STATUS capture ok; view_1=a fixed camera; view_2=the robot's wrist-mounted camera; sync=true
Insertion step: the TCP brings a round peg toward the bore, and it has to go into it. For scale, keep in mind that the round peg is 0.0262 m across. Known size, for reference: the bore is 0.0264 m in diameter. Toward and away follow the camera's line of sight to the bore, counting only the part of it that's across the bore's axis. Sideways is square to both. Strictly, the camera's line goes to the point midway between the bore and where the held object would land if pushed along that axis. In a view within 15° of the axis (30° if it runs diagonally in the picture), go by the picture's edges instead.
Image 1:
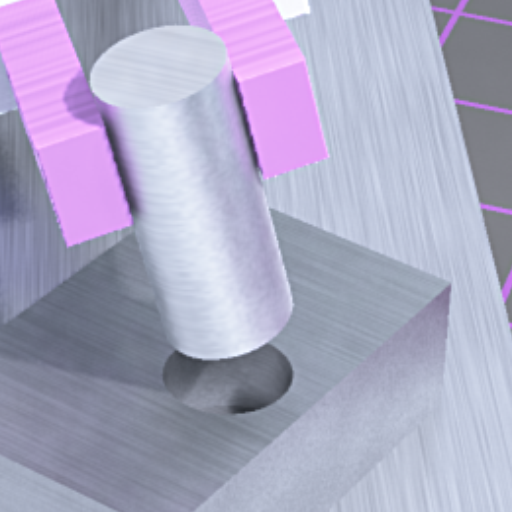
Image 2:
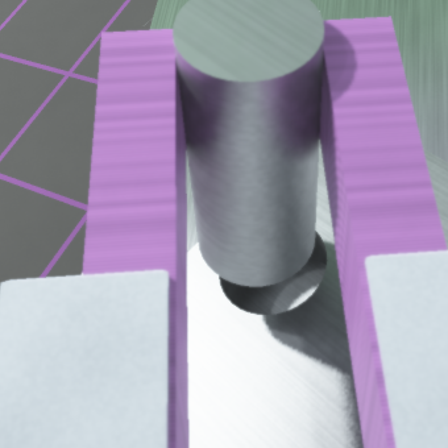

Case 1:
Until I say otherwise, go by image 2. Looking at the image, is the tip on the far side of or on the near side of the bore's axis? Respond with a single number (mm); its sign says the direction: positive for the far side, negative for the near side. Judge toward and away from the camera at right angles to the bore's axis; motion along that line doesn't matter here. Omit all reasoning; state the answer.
-1.0
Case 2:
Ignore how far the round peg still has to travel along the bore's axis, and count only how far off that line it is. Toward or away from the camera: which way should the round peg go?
Away from the camera
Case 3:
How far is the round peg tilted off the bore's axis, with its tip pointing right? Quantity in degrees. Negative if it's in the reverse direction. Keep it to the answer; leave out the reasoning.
-13.8
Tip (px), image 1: (228, 314)
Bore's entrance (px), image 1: (228, 373)
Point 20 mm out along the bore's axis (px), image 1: (230, 292)
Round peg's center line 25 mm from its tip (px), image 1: (201, 218)
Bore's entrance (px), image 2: (272, 264)
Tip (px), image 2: (256, 236)
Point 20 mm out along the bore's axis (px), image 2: (248, 217)
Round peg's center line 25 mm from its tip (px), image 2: (253, 164)
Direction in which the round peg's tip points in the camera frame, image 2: [0.01, 0.68, 0.74]
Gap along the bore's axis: 13.9 mm
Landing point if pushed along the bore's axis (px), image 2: (272, 268)
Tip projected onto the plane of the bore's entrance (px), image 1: (226, 370)
